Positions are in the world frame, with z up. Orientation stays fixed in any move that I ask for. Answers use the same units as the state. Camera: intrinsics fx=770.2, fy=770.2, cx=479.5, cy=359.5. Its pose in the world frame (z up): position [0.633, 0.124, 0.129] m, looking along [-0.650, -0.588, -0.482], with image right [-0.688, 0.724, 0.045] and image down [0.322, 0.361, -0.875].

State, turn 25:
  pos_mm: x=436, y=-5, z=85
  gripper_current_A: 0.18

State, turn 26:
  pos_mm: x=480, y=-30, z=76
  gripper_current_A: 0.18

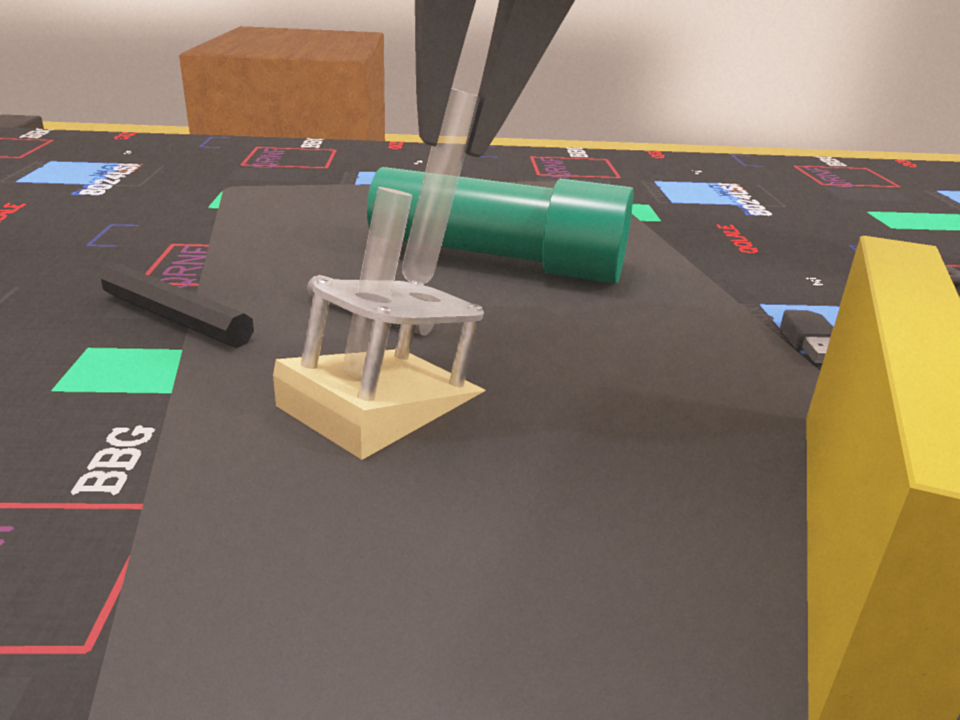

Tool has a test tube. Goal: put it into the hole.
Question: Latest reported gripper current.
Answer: 0.18 A

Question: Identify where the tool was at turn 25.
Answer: x=436, y=-5, z=85
